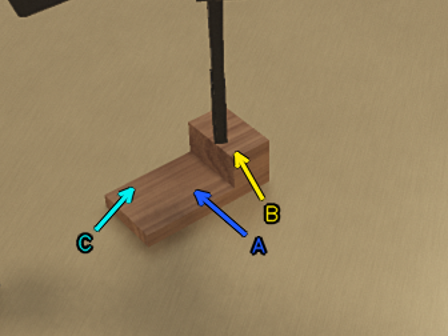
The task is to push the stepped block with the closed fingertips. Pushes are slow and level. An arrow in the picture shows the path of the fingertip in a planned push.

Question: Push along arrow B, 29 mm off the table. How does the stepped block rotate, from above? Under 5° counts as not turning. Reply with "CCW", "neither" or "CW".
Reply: CCW
